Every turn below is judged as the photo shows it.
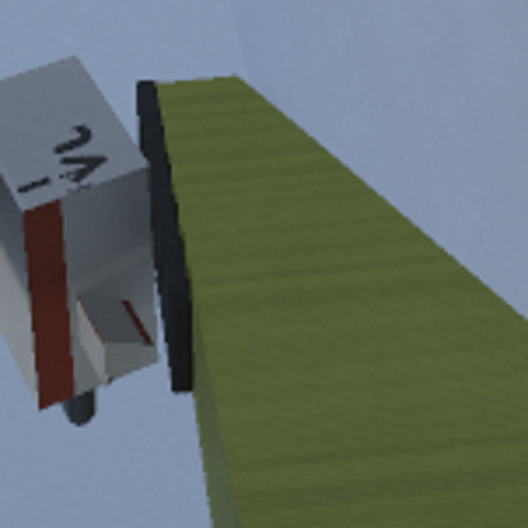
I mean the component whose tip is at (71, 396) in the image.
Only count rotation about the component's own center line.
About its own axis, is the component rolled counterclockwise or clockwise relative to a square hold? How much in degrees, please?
19° counterclockwise
